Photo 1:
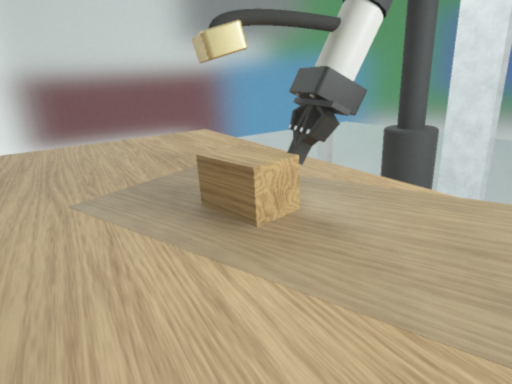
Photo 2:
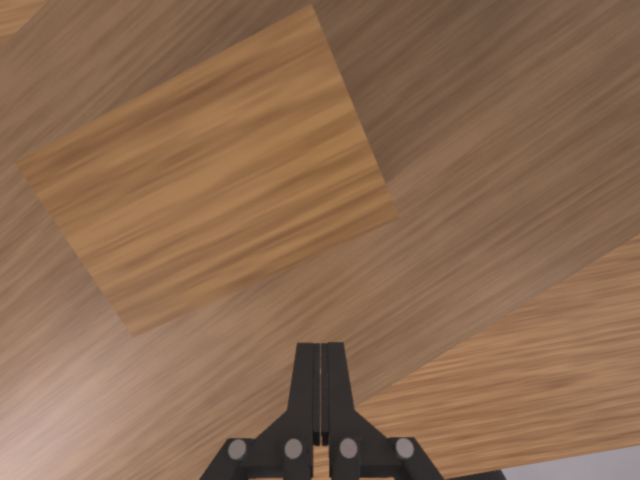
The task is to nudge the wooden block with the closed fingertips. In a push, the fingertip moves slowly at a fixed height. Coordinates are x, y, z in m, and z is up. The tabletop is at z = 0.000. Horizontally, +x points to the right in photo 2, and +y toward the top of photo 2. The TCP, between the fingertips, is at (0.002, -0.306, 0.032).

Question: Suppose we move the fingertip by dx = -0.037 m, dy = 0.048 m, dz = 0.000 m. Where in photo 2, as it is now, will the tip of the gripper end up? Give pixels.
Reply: (206, 223)

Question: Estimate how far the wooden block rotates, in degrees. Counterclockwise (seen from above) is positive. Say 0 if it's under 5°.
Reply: -26

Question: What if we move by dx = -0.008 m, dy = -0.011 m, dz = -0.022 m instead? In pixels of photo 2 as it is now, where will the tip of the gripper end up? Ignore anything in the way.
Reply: (302, 345)
